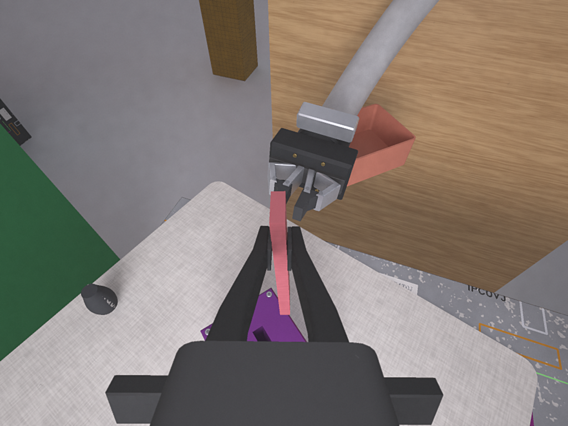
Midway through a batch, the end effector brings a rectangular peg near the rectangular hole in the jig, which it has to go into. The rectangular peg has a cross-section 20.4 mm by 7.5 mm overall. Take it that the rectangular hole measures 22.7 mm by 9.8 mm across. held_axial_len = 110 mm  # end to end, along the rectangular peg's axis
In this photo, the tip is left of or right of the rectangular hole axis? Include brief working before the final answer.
Tip at (285, 301), rectangular hole at (264, 340)
Gap along the axis ≈ 41.1 mm
Pushed straight in, it lands at (285, 319)
Its miss has a component of 22.4 px right
Scale that way ≈ 1.18 px/mm
Offset = 22.4 / 1.18 = 19.0 mm
=> Right
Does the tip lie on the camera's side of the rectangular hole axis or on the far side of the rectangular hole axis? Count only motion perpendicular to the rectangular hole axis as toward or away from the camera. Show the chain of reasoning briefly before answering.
Tip at (285, 301), rectangular hole at (264, 340)
Gap along the axis ≈ 41.1 mm
Pushed straight in, it lands at (285, 319)
Its miss has a component of 19.3 px away from the camera
Scale that way ≈ 1.21 px/mm
Offset = 19.3 / 1.21 = 16.0 mm
=> Far side
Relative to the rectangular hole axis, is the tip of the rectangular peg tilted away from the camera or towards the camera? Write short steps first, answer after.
If it were straight, the rectangular peg would be seen about 21° from end-on
It's seen about 24° from end-on
Its back end leans 24 - 21 = 3° away from the camera, so its tip points towards the camera
=> Towards
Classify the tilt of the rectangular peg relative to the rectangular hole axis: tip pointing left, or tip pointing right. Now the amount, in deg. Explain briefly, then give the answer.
Tip at (285, 301)
50 mm back along its center line: (282, 268)
If it were straight, that would be at (285, 272)
The difference has a component of 2.6 px left
At about 1.57 px/mm, that's 2.6 / 1.57 = 1.7 mm
Its back end leans asin(1.7 / 50) = 2° that way, so its tip points right
=> Right, 2°
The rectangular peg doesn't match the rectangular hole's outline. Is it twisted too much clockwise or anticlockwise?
clockwise
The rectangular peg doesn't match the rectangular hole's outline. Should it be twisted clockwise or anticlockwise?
anticlockwise
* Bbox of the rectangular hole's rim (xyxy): [252, 325, 276, 356]
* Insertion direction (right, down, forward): [-0.01, 0.61, 0.79]
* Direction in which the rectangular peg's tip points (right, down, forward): [0.03, 0.65, 0.76]
